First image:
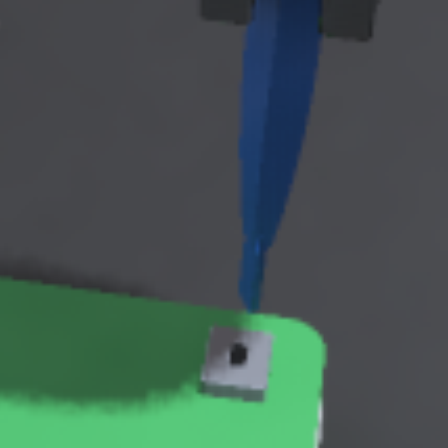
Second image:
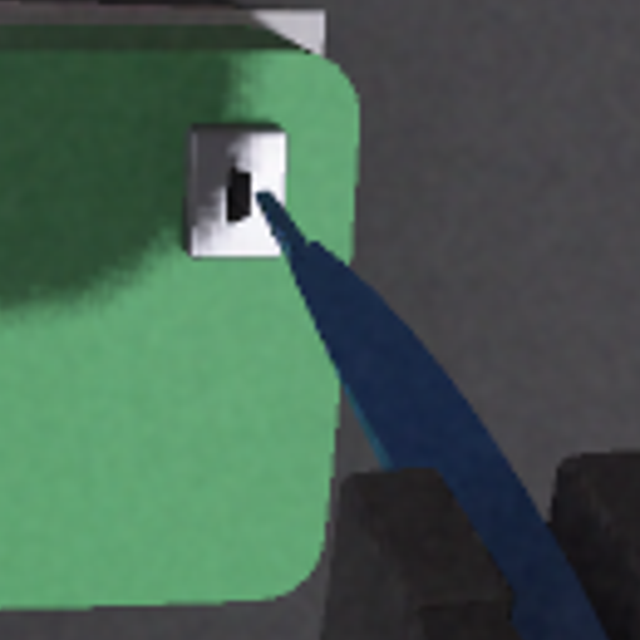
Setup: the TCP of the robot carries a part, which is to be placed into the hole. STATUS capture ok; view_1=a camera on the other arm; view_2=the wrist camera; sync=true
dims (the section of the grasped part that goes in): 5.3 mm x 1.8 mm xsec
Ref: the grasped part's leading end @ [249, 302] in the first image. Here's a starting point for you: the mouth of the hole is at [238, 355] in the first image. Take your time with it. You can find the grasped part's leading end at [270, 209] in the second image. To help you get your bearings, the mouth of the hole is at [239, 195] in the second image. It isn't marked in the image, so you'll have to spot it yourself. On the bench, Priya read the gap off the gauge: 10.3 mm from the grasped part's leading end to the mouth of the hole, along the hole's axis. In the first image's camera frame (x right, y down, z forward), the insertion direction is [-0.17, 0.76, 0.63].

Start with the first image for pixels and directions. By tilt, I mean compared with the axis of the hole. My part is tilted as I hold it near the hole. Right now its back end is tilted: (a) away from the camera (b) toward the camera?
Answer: b

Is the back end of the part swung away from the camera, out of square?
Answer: No

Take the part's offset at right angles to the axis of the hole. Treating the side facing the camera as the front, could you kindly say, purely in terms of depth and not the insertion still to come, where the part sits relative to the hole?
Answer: Behind it

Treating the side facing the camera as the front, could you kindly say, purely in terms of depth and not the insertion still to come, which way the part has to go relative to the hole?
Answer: Toward the front

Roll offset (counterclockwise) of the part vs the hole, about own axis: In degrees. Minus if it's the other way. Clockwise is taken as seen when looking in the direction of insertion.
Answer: +28
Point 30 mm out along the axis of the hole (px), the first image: [257, 207]
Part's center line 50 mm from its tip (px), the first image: [280, 53]
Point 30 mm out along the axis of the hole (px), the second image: [320, 277]
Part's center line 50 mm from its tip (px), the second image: [436, 460]
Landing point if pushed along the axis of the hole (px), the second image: [244, 185]
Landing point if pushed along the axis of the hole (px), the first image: [242, 351]
